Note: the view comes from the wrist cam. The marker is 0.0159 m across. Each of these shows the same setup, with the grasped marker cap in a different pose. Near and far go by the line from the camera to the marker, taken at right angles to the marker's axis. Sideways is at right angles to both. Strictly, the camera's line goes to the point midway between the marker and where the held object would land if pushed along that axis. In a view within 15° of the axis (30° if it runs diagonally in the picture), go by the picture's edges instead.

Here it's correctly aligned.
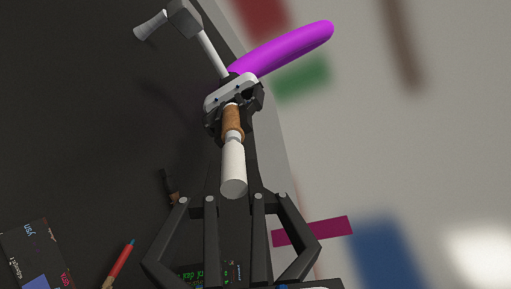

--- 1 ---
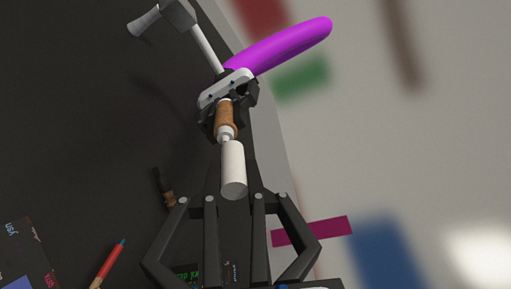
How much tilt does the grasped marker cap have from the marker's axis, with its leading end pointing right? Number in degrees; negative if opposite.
-1.2
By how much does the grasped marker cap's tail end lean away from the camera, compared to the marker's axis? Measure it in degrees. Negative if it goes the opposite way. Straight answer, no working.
4.4
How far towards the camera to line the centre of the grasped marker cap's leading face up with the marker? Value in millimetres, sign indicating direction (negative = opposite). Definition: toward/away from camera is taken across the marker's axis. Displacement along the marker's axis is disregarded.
5
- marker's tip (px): [225, 142]

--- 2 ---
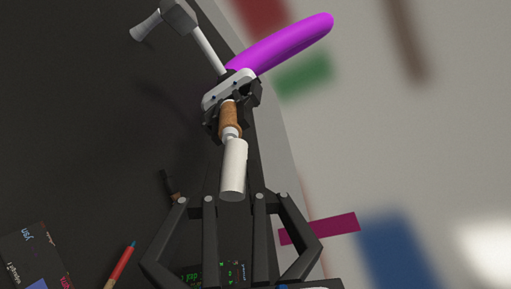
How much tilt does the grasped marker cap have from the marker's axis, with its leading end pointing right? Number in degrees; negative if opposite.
6.0
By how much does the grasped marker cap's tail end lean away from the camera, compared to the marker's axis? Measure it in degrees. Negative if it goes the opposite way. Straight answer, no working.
18.5
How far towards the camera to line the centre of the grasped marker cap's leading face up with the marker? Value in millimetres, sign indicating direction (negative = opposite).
-1
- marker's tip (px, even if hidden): [230, 143]

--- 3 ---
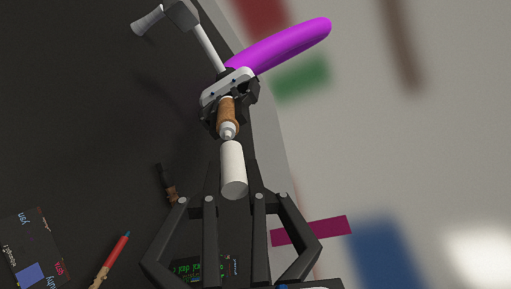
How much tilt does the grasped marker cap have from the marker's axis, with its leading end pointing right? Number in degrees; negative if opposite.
-3.3
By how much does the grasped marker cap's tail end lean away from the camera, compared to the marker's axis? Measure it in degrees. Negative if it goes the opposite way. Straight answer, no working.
3.2
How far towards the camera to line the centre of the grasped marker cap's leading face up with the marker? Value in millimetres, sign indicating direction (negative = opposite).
5
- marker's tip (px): [227, 137]

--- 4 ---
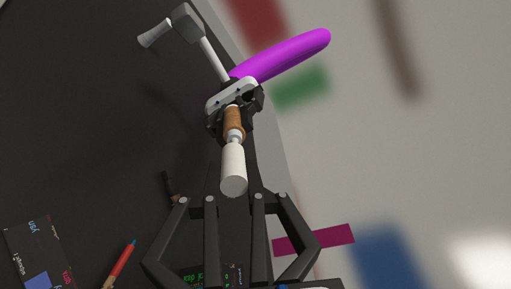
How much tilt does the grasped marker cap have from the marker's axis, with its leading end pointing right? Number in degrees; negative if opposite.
-0.1
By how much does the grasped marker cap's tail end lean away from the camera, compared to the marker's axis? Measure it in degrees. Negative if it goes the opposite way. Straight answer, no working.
-2.9
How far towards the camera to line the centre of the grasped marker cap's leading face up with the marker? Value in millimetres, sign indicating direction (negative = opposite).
1
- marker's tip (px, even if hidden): [234, 144]

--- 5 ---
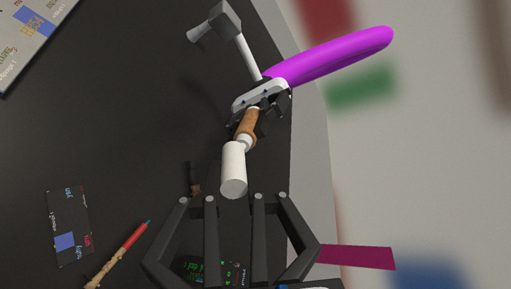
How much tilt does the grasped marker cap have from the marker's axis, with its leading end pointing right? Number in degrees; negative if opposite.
-14.5
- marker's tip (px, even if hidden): [240, 150]

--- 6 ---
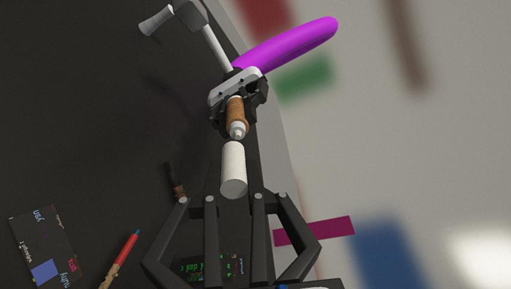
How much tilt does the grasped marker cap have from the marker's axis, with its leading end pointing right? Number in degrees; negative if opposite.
-0.8
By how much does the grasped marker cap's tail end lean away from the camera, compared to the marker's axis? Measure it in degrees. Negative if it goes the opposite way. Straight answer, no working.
-0.1
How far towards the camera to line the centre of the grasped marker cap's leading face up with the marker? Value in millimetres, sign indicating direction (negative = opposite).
7
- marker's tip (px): [237, 137]

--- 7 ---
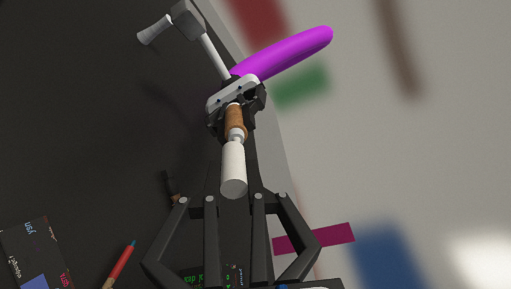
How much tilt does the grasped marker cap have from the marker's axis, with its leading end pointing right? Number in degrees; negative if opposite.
0.1
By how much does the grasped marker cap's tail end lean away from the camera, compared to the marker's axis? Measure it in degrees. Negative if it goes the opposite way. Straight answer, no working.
2.0
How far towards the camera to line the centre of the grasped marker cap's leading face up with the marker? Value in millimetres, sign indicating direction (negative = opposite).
3
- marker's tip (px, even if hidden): [236, 144]
